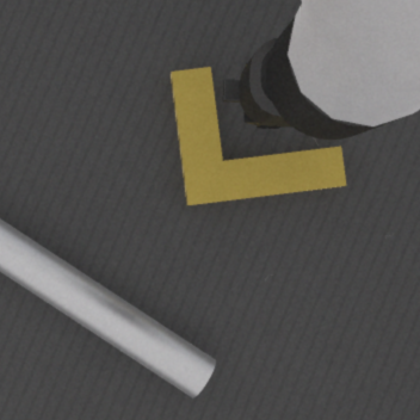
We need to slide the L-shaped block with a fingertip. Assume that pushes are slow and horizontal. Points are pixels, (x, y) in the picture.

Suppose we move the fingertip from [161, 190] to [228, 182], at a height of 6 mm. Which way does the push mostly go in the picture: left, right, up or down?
right

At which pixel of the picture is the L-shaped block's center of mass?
[238, 154]

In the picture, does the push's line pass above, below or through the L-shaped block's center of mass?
Below it

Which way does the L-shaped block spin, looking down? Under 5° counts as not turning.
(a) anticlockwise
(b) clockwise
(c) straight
a
